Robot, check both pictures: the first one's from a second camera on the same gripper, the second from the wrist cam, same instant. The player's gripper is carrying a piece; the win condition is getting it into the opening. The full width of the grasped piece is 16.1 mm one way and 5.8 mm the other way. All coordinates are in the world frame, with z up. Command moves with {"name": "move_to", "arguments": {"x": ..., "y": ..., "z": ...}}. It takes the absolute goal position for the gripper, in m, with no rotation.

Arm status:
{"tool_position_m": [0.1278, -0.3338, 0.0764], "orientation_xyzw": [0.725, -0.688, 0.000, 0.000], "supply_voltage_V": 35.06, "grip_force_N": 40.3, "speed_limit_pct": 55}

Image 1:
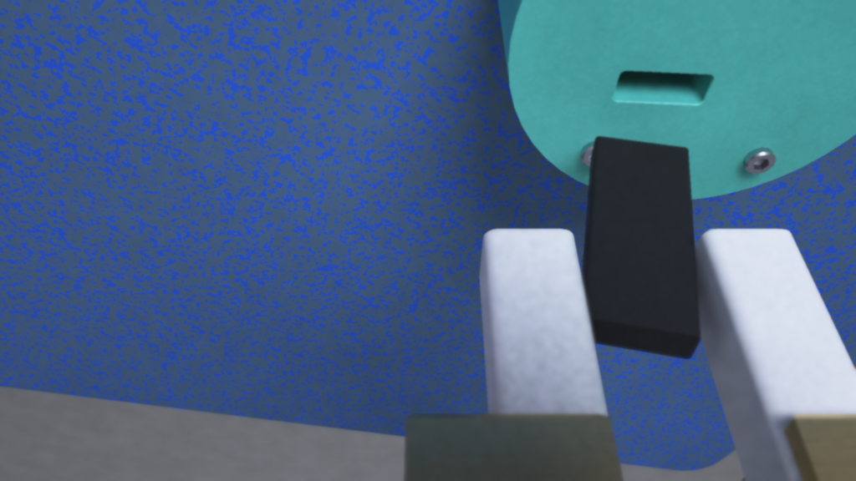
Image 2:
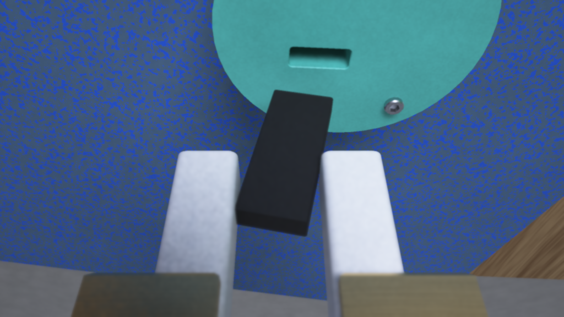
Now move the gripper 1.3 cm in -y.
{"name": "move_to", "arguments": {"x": 0.1278, "y": -0.3468, "z": 0.0764}}
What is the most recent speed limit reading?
55%
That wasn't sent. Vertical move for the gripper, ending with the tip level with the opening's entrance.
{"name": "move_to", "arguments": {"x": 0.1278, "y": -0.3338, "z": 0.0668}}
